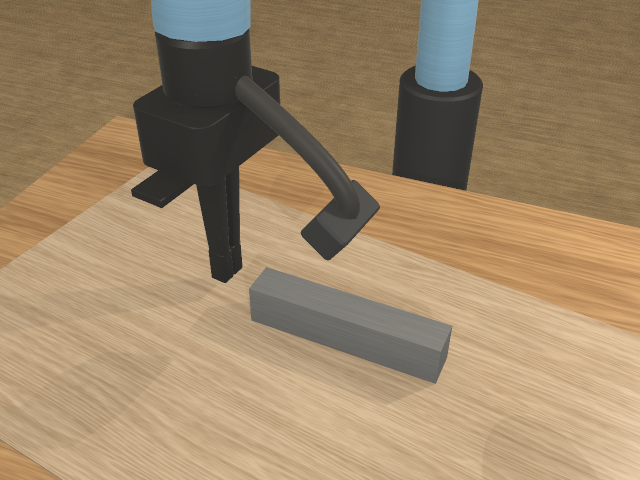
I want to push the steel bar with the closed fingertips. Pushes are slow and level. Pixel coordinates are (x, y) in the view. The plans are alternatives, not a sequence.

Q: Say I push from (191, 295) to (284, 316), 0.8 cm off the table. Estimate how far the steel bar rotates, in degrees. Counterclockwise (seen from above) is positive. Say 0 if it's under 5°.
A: 0

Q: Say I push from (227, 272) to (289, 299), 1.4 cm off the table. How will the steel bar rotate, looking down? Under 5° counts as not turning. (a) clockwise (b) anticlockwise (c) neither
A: c

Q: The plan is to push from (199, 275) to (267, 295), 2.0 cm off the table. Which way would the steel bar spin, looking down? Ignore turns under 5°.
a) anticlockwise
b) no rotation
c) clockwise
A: b

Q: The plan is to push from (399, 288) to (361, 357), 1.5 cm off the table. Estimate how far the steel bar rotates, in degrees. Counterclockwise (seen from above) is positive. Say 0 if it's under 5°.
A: -38

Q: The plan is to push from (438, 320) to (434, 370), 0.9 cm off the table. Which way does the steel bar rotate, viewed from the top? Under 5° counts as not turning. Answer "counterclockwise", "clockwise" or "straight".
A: clockwise

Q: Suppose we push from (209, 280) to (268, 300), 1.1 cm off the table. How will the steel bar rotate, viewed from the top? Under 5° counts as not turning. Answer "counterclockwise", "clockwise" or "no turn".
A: no turn
